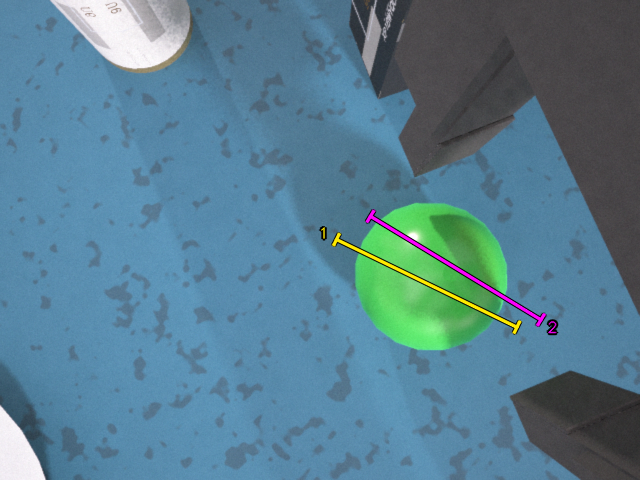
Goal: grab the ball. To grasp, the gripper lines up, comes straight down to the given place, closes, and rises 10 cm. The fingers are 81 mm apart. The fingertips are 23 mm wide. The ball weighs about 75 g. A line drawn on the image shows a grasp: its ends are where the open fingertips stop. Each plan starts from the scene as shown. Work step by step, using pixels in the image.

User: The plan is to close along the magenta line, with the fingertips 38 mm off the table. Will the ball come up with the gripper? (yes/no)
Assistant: Open fingertips: [370, 216] and [540, 319]
Way in: clear.
The fingers overlap it by 24 mm from their tips.
Width at the pads: 59 mm
Once gripped, the pads press on it about 10° from head-on.
Weight: about 75 g
Center of mass: [427, 275], 8 mm horizontally from the middle of where it's gripped
The pads can hold that.
Answer: yes

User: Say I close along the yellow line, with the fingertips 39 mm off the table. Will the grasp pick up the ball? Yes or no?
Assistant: Open fingertips: [336, 239] and [516, 327]
Way in: clear.
The fingers overlap it by 23 mm from their tips.
Width at the pads: 59 mm
Once gripped, the pads press on it about 10° from head-on.
Weight: about 75 g
Center of mass: [427, 275], 4 mm horizontally from the middle of where it's gripped
The pads can hold that.
Answer: Yes
